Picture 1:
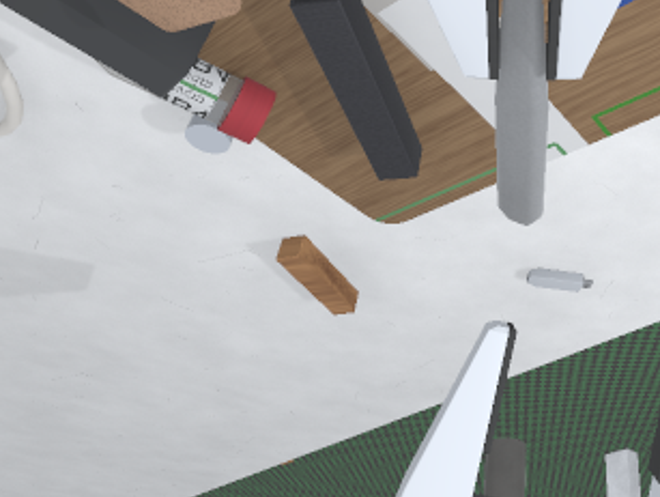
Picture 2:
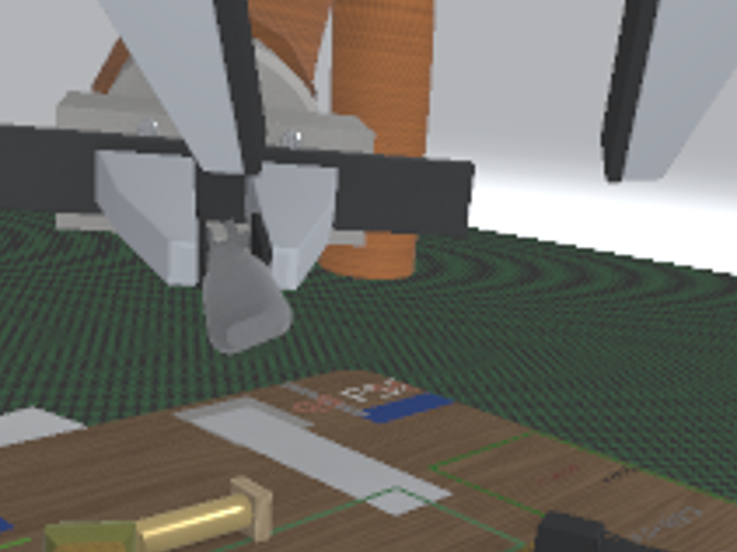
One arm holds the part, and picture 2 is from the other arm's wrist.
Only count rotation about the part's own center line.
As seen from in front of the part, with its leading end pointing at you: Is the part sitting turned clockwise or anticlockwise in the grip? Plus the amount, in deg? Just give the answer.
25° anticlockwise

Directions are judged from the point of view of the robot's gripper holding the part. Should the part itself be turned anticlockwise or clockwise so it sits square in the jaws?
Anticlockwise
